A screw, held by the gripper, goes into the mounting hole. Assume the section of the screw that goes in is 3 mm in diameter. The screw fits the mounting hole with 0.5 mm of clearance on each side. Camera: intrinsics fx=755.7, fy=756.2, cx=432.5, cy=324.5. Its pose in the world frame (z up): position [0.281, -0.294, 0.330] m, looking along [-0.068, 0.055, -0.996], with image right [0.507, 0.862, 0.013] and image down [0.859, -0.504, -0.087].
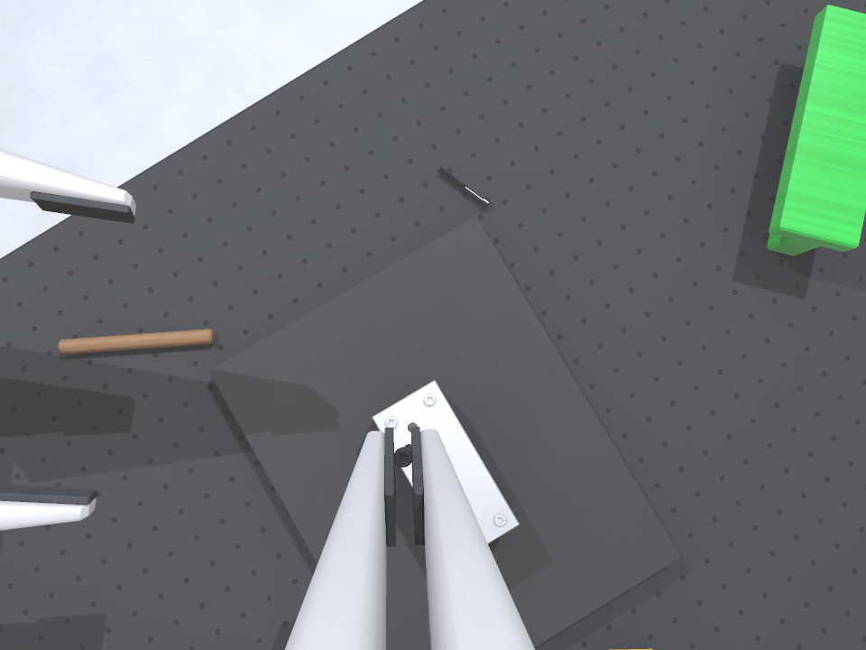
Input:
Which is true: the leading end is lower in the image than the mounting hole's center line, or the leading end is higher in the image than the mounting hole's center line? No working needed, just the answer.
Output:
lower
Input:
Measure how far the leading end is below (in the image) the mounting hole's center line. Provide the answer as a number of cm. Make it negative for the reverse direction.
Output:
0.20
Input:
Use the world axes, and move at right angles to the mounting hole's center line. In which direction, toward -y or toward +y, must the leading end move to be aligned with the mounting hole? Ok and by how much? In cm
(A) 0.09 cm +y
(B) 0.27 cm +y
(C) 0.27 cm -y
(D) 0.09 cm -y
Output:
A
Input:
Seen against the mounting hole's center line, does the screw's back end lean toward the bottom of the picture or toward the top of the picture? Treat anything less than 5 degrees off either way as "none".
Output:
none
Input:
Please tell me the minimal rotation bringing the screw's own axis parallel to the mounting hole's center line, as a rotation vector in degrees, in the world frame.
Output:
[-2, 1, 0]
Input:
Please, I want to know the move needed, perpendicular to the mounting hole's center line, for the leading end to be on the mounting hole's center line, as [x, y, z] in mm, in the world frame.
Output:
[-1.8, 0.9, 0.0]
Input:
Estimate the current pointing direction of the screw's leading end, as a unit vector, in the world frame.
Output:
[0.02, 0.03, -1.00]
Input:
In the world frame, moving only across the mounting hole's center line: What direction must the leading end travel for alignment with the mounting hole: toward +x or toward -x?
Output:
-x
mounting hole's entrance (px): (412, 427)
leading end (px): (409, 449)
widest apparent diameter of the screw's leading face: 11 px
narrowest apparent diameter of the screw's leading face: 11 px
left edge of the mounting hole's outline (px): (407, 427)
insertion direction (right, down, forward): [-0.01, 0.09, 1.00]
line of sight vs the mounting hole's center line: 3 degrees
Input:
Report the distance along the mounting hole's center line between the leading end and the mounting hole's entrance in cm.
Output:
Unclear from nearly end-on: about 5.60 to 8.60 cm. A side view would settle it.
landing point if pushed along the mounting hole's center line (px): (413, 433)
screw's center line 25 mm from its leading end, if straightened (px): (407, 457)
